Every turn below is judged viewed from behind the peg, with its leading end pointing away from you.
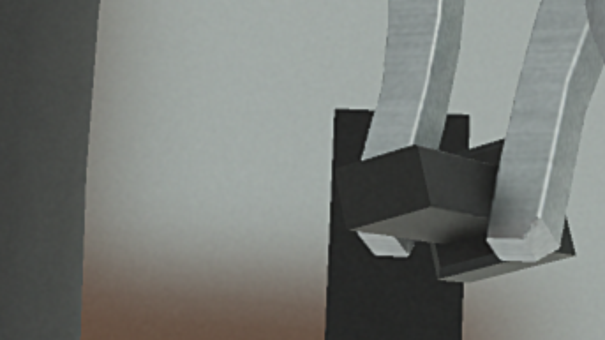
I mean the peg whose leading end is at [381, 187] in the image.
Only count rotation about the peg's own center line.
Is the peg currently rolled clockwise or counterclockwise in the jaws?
clockwise
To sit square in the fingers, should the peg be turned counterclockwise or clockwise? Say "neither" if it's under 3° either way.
counterclockwise
